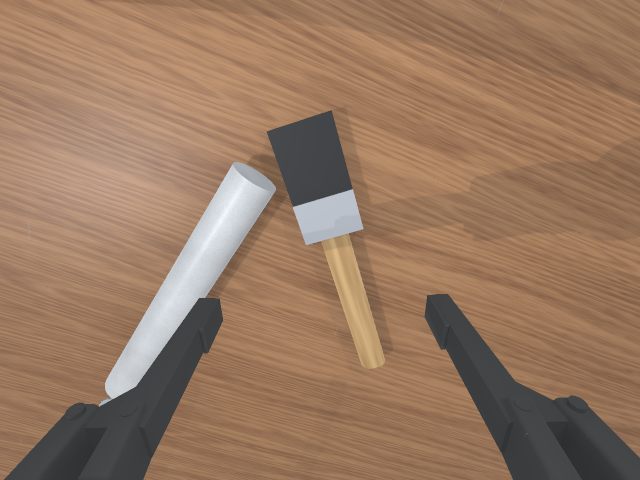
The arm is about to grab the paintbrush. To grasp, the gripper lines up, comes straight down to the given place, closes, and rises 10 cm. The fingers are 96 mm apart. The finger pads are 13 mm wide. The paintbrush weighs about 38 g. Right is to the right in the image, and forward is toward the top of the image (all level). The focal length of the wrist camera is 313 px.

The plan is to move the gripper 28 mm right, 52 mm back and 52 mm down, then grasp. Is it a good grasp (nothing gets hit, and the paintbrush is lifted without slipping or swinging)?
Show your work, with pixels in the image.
Open fingertips: [292, 327] and [432, 325]
Their height above the table: 18 mm
Way in: clear.
Between the pads: nothing. They close 6 mm short of it.
Answer: No.

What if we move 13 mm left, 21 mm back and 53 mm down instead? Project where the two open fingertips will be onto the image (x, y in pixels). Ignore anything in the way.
[229, 288] and [376, 285]

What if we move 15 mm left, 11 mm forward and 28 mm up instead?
[158, 328] and [413, 324]

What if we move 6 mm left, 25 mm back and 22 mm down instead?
[228, 323] and [398, 320]

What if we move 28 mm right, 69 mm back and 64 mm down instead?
[295, 337] and [424, 335]
